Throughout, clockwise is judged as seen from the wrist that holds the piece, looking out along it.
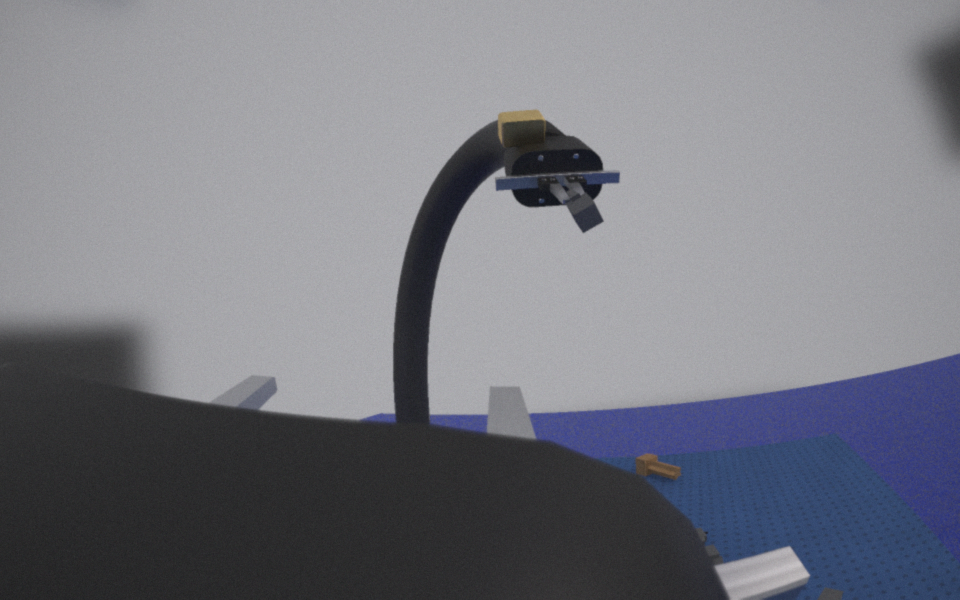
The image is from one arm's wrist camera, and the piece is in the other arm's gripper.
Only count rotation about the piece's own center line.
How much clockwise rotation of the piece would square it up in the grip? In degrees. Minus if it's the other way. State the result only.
-27.6
